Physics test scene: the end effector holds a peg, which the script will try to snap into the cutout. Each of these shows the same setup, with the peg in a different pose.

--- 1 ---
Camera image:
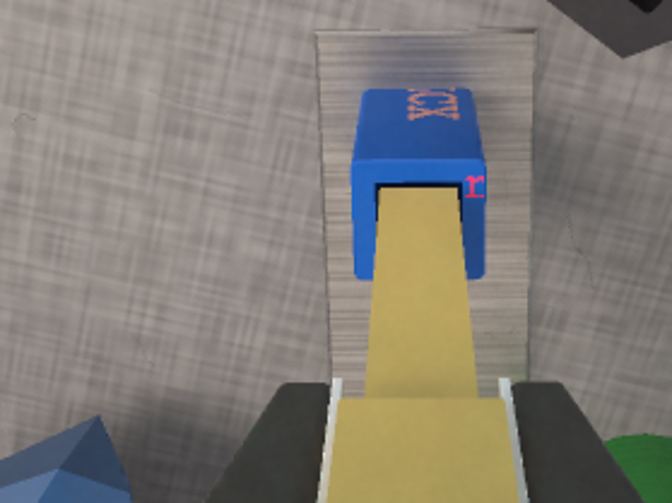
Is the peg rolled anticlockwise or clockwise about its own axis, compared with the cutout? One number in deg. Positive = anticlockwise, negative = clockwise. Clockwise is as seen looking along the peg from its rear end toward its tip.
0
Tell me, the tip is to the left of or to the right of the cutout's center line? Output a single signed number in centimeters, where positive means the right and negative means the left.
0.0
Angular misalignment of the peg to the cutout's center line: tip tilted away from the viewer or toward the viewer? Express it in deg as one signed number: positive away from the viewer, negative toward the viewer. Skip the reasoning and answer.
0
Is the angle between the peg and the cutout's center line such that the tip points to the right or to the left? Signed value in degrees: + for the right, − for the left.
0
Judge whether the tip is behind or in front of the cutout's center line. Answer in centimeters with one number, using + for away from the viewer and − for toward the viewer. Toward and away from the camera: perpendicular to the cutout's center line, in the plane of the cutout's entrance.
0.0
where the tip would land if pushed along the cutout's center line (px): (418, 221)

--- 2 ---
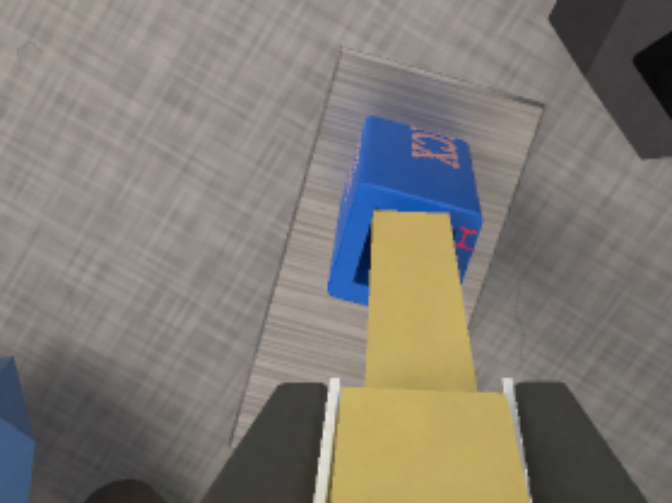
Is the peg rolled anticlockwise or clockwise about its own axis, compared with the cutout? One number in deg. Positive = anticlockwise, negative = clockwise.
+13
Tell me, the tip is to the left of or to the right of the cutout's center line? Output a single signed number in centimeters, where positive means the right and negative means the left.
+0.1
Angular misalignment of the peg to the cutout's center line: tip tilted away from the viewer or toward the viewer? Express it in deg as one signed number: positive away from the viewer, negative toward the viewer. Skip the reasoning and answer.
+3
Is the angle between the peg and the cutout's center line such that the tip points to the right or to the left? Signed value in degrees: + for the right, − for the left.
-1
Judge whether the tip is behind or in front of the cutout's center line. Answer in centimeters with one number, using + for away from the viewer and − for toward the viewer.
-0.3
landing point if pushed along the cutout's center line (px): (409, 238)
